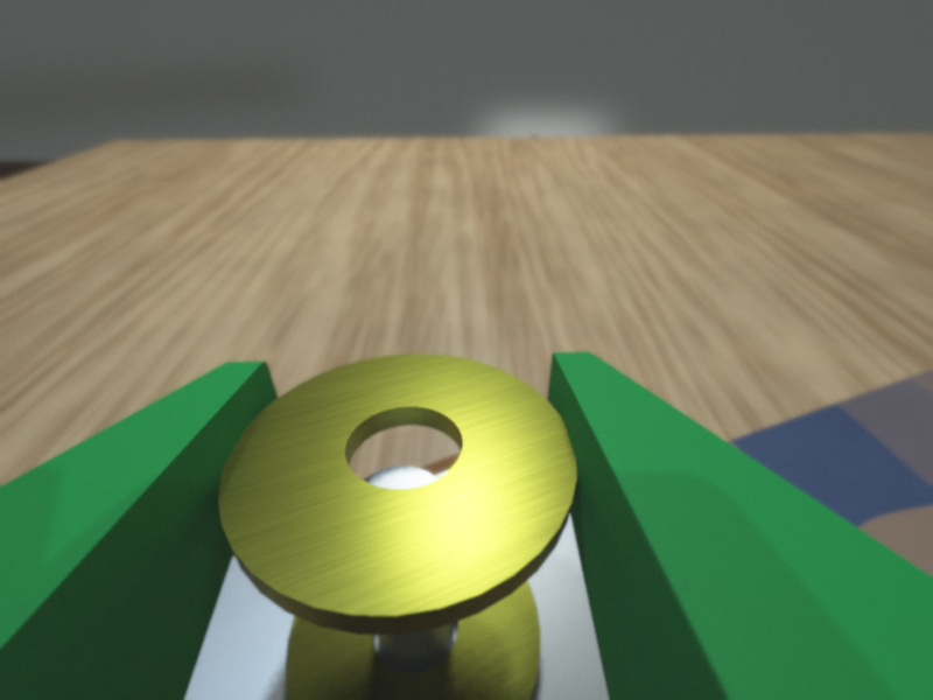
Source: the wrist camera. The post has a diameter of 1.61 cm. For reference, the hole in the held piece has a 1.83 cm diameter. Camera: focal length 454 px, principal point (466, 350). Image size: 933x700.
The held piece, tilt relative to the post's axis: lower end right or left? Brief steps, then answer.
Lower end at (406, 462)
10 mm back along its center line: (402, 415)
If it were straight, that would be at (400, 418)
The difference has a component of 2.3 px right
At about 6.77 px/mm, that's 2.3 / 6.77 = 0.3 mm
Its tail end leans asin(0.3 / 10) = 2° that way, so its lower end points left
=> Left
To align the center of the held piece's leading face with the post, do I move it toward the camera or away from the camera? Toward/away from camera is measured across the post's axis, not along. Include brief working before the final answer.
Lower end at (406, 462), post at (396, 506)
Gap along the axis ≈ 4.7 mm
Pushed straight on, it lands at (408, 481)
Its miss has a component of 22.0 px away from the camera
Scale that way ≈ 5.07 px/mm
Offset = 22.0 / 5.07 = 4.3 mm
=> Toward
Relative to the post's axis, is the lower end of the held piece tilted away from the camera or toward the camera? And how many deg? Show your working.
Lower end at (406, 462)
10 mm back along its center line: (402, 415)
If it were straight, that would be at (400, 418)
The difference has a component of 3.4 px away from the camera
At about 4.67 px/mm, that's 3.4 / 4.67 = 0.7 mm
Its tail end leans asin(0.7 / 10) = 4° that way, so its lower end points toward the camera
=> Toward, 4 degrees
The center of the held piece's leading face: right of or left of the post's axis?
Right
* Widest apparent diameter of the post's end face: 104 px
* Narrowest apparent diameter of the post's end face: 85 px
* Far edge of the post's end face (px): (390, 467)
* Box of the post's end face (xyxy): [344, 466, 446, 554]
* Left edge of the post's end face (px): (344, 516)
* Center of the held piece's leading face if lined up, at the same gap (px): (393, 487)
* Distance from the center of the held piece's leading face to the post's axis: 5.1 mm
